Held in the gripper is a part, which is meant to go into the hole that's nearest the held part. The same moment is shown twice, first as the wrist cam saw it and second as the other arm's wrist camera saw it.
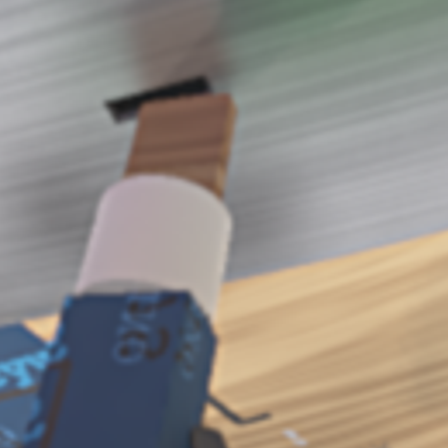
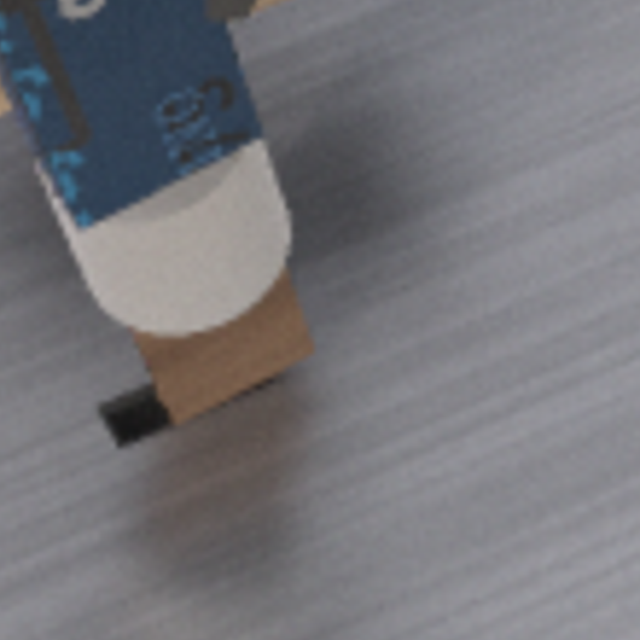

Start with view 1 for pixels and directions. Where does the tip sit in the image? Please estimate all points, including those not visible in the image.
[189, 105]
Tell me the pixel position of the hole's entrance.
[159, 99]
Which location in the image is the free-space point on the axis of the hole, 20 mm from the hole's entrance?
[156, 213]
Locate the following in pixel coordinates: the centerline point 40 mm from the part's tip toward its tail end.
[132, 362]
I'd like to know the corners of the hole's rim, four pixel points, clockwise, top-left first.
[109, 103], [201, 79], [209, 95], [118, 119]
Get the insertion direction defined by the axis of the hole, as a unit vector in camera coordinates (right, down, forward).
[0.06, -0.63, 0.77]
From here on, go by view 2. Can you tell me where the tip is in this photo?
[238, 377]
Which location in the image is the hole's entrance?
[189, 392]
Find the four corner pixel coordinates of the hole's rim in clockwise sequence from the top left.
[107, 409], [253, 346], [271, 375], [123, 438]
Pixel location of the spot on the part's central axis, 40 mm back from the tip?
[123, 84]
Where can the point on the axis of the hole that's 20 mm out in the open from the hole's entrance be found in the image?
[172, 244]
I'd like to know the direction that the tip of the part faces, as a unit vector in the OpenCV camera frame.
[0.21, 0.58, 0.79]
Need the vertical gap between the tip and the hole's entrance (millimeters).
1 mm
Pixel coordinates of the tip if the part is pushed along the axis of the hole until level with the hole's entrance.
[239, 385]
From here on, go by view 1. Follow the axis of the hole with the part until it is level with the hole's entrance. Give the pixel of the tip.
[189, 99]
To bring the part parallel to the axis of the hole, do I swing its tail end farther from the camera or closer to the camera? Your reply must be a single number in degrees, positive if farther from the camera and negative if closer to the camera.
-2
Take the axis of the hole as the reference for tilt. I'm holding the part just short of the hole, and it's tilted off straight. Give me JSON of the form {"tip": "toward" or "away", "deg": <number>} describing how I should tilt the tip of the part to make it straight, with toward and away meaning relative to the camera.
{"tip": "away", "deg": 2}
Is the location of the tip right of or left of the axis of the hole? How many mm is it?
right, 4 mm
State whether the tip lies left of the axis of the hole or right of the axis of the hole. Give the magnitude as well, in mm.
right, 4 mm
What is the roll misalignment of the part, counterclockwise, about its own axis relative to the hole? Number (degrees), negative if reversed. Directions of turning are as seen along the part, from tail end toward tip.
-1
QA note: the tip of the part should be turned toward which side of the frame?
Left
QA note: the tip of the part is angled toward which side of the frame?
Right
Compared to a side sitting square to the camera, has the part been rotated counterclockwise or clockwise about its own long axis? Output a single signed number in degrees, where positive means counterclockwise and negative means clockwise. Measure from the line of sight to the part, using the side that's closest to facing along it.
28
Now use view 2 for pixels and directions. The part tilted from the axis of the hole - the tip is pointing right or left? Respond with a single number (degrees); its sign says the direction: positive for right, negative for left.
9
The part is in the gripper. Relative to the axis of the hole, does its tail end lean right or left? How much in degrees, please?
left, 9°
